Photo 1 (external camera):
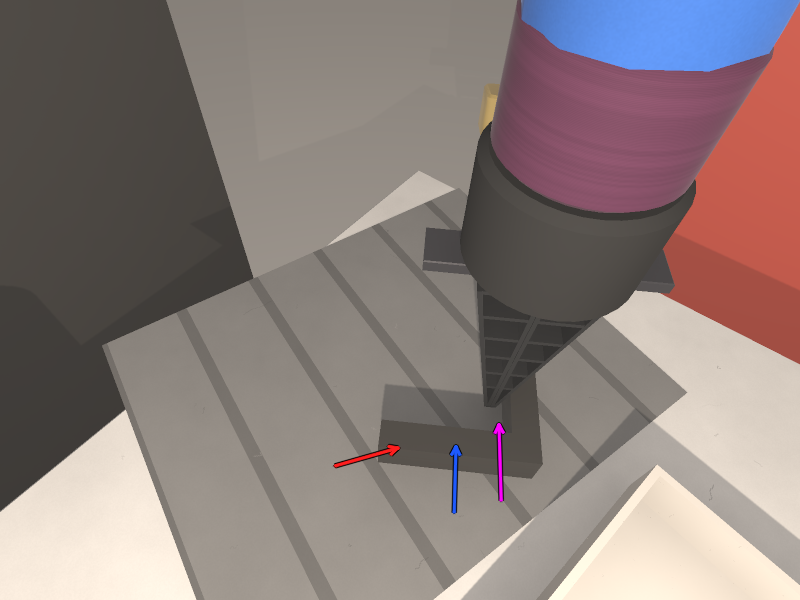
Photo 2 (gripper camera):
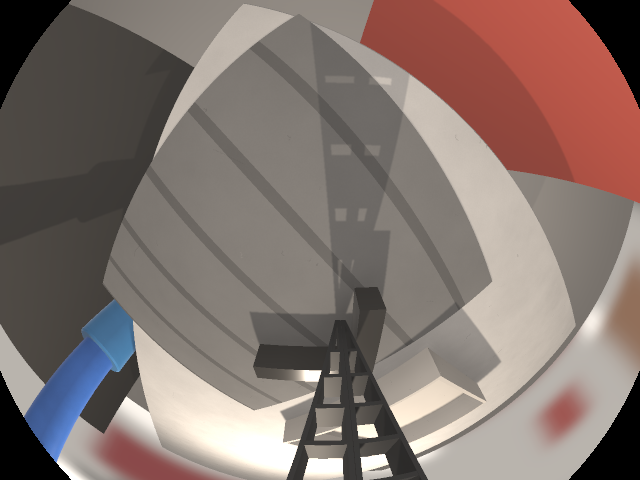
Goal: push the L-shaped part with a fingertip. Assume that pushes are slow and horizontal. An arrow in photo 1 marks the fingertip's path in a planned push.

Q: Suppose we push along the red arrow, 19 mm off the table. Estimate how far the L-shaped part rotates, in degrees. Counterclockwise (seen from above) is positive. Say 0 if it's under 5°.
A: 0
